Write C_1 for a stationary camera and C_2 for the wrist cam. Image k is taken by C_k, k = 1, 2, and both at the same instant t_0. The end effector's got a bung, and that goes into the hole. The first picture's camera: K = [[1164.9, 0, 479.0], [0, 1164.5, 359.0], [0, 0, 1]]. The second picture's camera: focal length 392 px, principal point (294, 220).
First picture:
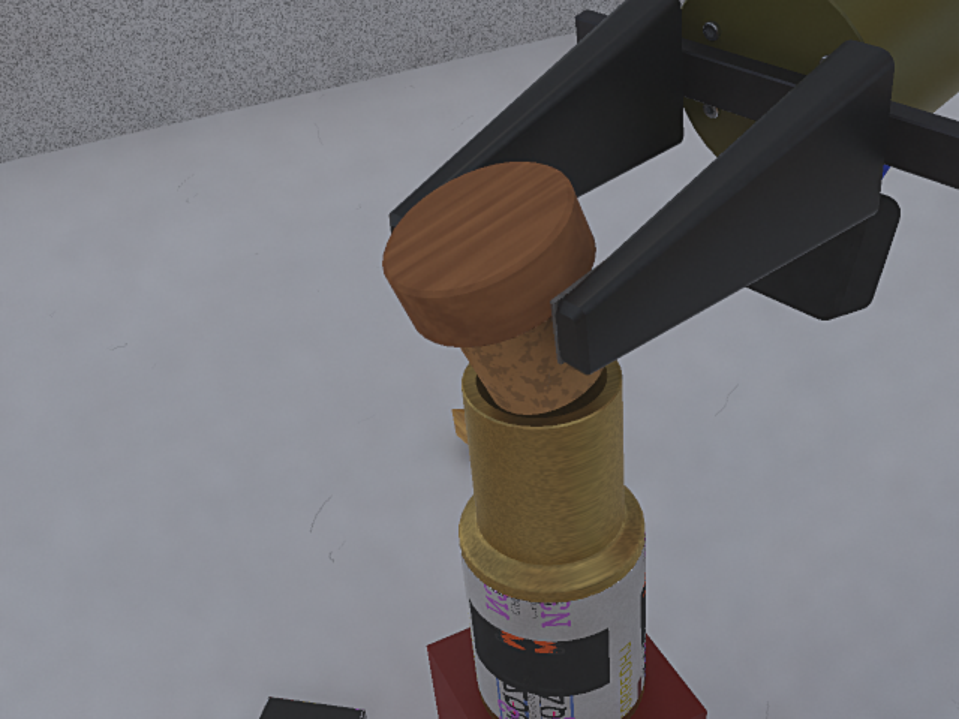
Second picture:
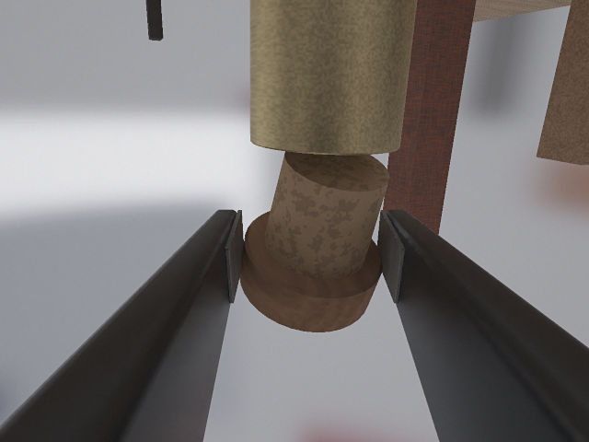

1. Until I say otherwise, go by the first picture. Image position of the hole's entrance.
(541, 376)

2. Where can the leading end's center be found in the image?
(546, 368)

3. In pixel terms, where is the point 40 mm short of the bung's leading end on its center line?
(479, 233)

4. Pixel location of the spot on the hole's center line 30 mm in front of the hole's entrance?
(534, 265)

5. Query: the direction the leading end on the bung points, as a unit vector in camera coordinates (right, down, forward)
[0.38, 0.70, 0.61]

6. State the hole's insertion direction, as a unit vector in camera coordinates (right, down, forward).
[0.08, 0.81, 0.59]

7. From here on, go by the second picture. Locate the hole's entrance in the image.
(324, 143)

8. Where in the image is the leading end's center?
(337, 163)

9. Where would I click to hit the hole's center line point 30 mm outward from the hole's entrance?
(317, 253)

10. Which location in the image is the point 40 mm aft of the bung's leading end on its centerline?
(306, 275)

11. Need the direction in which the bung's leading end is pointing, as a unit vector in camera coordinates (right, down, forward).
[0.18, -0.81, -0.56]

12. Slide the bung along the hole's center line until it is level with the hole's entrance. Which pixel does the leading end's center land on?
(338, 143)

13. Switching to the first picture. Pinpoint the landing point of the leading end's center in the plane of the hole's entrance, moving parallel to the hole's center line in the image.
(548, 386)

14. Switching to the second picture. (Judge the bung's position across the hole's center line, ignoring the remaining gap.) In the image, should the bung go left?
Yes

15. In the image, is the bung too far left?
No

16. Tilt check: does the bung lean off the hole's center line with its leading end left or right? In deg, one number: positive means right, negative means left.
10.2

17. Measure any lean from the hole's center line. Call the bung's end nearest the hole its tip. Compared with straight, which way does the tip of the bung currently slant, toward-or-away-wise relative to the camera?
Toward the camera

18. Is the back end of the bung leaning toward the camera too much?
No

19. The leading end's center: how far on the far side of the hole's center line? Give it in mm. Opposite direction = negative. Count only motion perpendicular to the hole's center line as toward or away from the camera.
2.2

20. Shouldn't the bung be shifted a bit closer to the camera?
Yes

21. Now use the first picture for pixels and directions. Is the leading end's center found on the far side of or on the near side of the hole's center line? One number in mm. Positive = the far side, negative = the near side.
-4.0

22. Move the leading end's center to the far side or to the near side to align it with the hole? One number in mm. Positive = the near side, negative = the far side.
-4.0

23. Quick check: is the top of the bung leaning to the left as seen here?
Yes.
